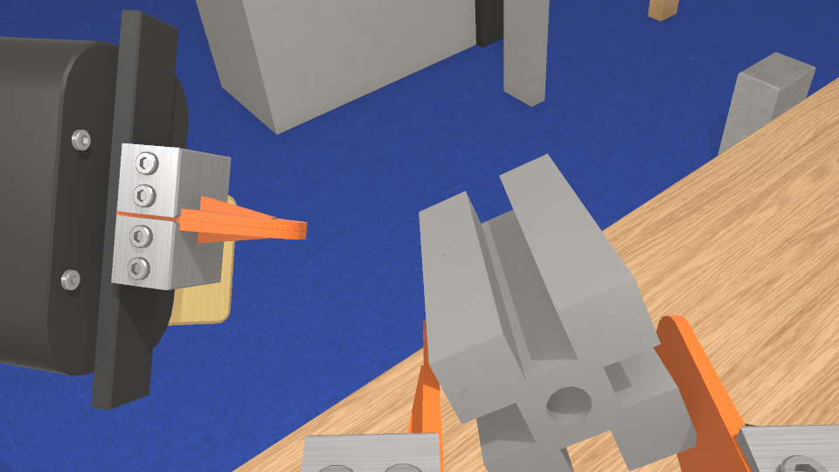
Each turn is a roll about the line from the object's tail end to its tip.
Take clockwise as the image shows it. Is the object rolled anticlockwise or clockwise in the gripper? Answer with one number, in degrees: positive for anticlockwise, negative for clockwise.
24.3
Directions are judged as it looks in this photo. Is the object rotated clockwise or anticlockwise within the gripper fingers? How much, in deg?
Anticlockwise, 24.3°
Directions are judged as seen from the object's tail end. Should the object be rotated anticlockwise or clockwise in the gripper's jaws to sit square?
Clockwise
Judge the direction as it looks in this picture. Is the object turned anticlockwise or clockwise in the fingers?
Anticlockwise
